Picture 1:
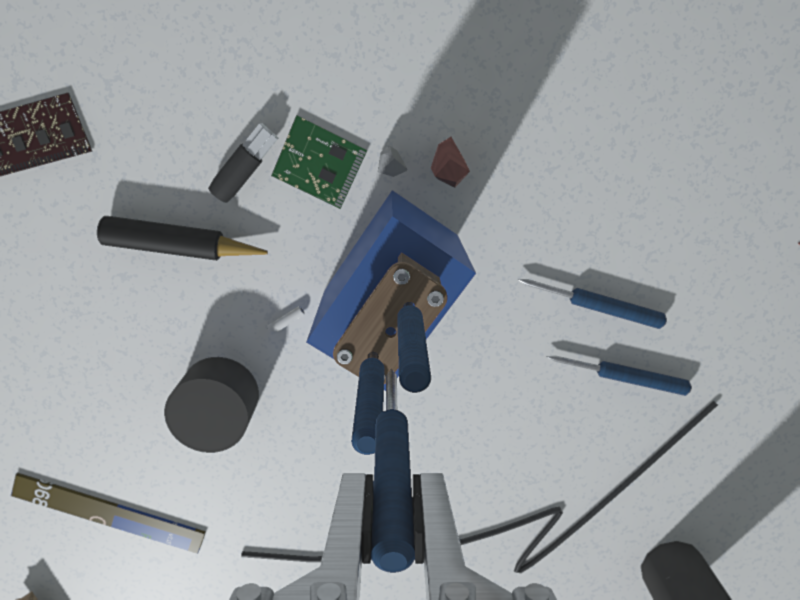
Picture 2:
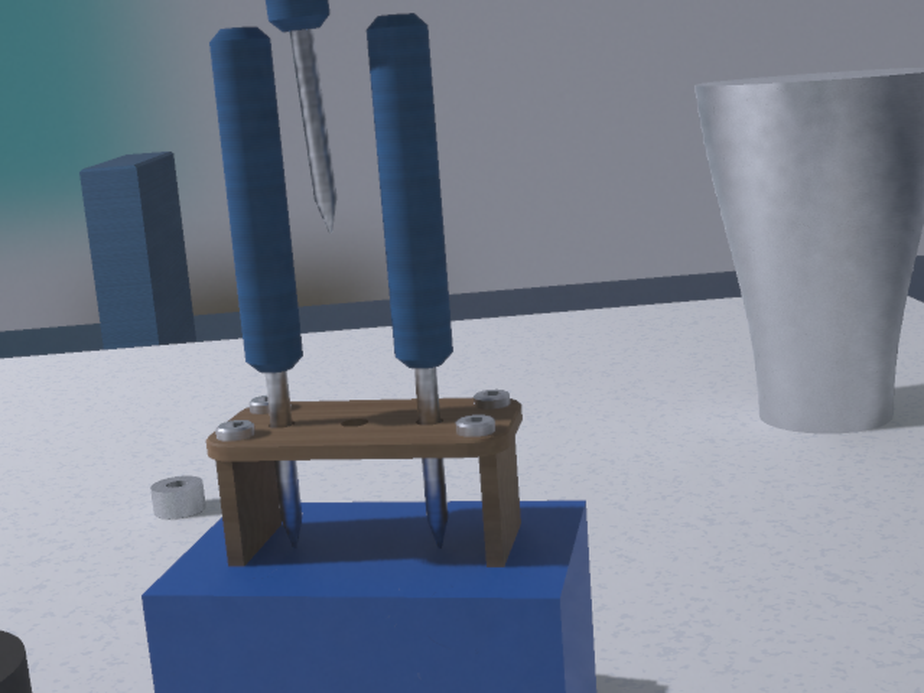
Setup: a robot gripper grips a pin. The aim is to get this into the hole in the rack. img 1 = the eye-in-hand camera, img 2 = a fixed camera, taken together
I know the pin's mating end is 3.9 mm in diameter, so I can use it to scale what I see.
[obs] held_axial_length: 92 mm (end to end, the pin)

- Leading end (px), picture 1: [391, 369]
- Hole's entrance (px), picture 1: [390, 332]
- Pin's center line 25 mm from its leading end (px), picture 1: [391, 405]
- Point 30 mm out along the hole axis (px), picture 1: [390, 362]
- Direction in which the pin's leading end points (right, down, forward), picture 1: [-0.01, -0.37, 0.93]
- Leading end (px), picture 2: [330, 232]
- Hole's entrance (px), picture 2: [354, 422]
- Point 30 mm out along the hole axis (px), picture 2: [338, 254]
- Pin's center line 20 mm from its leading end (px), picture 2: [313, 114]
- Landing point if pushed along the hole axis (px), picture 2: [349, 424]
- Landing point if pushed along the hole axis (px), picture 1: [391, 334]
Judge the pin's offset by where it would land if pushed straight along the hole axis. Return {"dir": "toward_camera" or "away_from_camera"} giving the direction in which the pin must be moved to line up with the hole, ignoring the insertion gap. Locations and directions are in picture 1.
{"dir": "toward_camera"}
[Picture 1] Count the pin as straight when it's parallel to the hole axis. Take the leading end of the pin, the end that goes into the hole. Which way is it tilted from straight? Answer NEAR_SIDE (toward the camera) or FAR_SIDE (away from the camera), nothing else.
NEAR_SIDE
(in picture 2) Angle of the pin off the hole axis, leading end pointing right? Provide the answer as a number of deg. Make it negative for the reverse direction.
2.7
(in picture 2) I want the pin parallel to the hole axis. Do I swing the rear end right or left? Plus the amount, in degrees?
Right, 2.7°
